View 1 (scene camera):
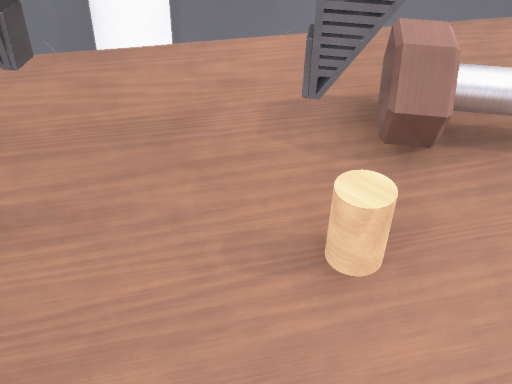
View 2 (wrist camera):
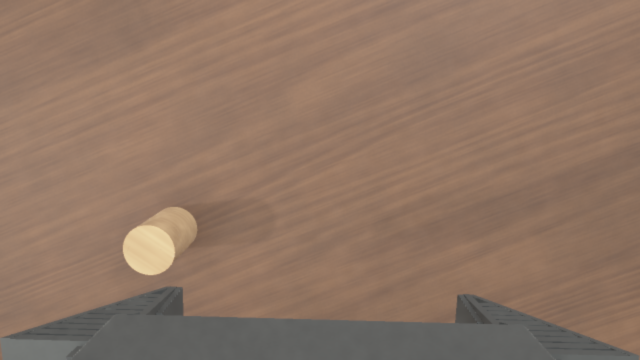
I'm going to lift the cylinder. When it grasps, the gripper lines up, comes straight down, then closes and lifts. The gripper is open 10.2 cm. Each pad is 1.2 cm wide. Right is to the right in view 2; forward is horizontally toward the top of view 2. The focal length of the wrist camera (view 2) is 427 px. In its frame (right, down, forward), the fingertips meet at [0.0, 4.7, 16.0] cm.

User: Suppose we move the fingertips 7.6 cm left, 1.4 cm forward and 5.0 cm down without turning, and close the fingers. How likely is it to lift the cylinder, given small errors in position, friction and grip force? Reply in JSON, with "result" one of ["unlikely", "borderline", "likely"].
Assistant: {"result": "likely"}

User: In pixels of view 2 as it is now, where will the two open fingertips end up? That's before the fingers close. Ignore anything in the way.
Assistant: [59, 227] and [268, 233]

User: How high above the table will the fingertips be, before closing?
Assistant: 1.9 cm

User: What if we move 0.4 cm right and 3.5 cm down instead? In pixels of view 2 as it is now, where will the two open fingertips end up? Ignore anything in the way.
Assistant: [217, 266] and [440, 272]

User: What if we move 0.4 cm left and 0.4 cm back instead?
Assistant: [173, 311] and [443, 318]

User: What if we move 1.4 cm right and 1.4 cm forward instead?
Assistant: [218, 266] and [494, 274]

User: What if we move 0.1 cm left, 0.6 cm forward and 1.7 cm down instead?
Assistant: [195, 268] and [442, 274]

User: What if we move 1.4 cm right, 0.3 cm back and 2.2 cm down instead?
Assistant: [233, 286] and [473, 292]

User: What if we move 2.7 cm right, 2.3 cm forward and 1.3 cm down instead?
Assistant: [259, 232] and [517, 239]
